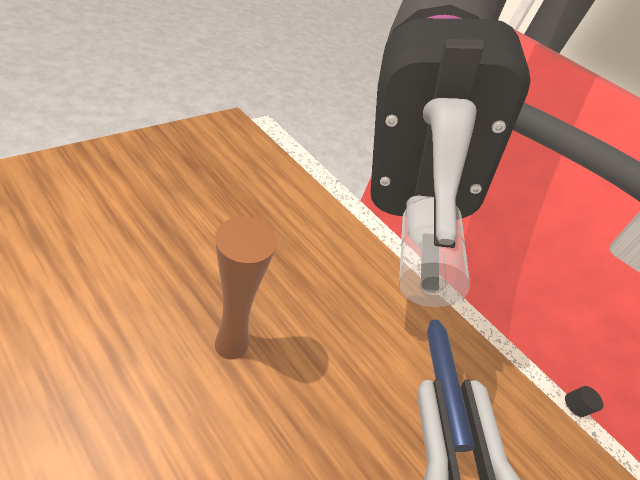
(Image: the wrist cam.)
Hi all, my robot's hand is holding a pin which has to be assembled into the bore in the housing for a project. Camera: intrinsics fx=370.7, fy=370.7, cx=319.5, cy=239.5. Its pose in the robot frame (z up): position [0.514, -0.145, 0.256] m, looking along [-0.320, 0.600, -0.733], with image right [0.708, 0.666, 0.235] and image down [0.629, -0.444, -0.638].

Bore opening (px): (433, 286)
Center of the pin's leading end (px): (434, 322)
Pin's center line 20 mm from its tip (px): (449, 388)
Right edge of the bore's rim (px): (446, 286)
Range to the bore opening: 12.7 cm
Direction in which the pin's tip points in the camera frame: [0.03, -0.72, 0.69]
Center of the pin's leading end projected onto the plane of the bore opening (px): (433, 286)
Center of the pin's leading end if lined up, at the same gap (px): (434, 321)
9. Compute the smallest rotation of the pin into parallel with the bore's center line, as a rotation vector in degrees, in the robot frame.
[0, 0, -10]
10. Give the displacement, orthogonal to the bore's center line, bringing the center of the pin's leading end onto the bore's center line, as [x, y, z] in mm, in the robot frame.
[-0.1, 0.0, 0.3]
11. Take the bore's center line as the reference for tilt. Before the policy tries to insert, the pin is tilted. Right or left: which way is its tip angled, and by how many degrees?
Left, 8.8 degrees
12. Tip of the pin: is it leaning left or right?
Left.
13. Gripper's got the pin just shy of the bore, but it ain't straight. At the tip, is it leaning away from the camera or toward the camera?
Toward
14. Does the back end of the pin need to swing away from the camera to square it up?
No
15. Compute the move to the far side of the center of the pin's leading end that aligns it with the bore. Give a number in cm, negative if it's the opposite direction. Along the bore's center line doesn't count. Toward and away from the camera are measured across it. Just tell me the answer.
-0.03
